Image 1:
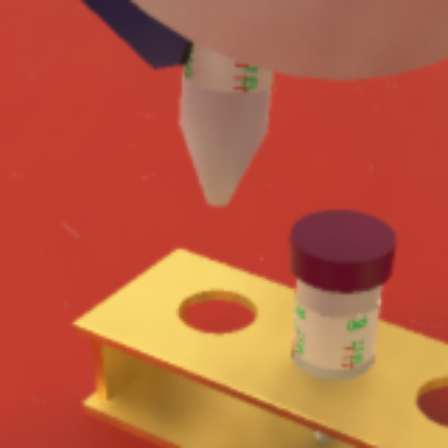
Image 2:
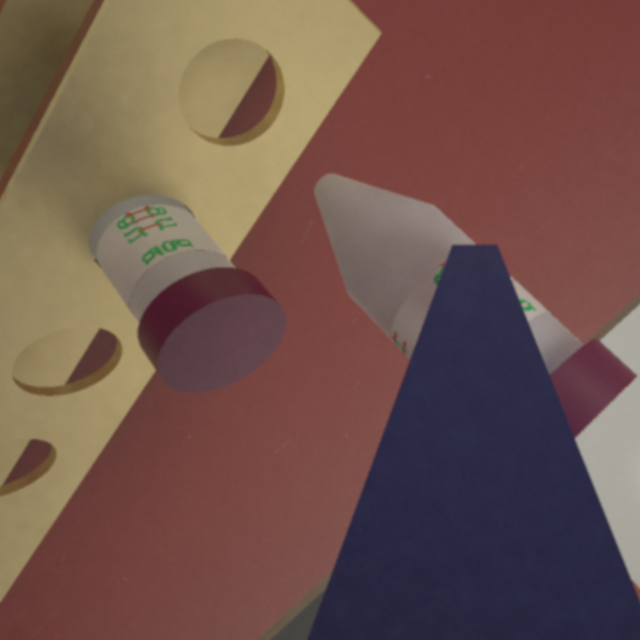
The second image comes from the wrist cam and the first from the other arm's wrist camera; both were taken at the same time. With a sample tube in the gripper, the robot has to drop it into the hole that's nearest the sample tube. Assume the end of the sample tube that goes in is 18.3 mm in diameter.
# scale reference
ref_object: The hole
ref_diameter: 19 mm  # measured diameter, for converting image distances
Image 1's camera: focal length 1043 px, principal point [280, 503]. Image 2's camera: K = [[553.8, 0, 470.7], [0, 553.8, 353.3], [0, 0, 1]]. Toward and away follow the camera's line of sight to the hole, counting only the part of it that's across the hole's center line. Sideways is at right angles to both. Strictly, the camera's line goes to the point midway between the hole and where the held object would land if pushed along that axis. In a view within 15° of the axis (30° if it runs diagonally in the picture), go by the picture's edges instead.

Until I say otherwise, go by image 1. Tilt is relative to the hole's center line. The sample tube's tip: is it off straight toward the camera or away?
Toward, by 5°.
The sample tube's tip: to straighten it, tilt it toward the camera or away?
Away, by 5°.
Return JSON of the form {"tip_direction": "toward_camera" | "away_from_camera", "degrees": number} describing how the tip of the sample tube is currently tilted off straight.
{"tip_direction": "toward_camera", "degrees": 5}
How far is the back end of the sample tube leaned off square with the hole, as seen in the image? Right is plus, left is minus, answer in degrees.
5°
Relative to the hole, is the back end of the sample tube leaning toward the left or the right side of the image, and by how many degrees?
Toward the right side, 5 degrees
